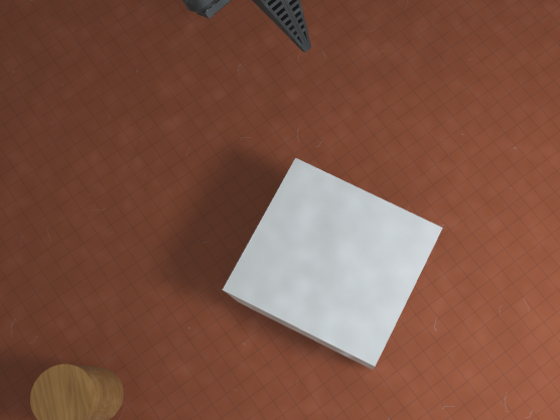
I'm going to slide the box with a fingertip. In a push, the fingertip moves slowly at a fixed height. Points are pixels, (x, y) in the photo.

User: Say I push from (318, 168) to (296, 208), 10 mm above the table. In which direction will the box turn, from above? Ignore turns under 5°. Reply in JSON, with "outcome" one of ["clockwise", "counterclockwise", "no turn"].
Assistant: {"outcome": "counterclockwise"}
